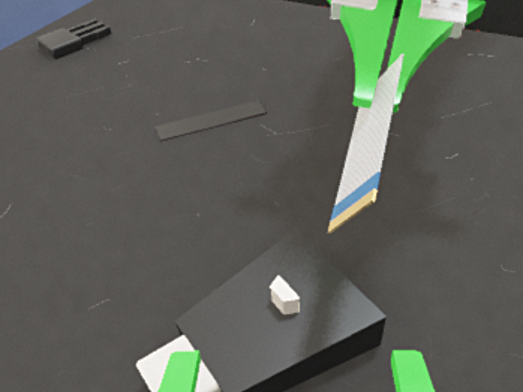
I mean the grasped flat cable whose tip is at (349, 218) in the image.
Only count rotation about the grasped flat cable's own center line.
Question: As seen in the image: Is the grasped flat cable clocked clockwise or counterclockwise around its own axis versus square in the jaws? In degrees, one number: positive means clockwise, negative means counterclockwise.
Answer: 27.6
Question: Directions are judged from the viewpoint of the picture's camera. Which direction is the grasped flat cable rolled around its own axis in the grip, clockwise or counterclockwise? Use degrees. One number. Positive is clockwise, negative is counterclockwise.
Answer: 27.6
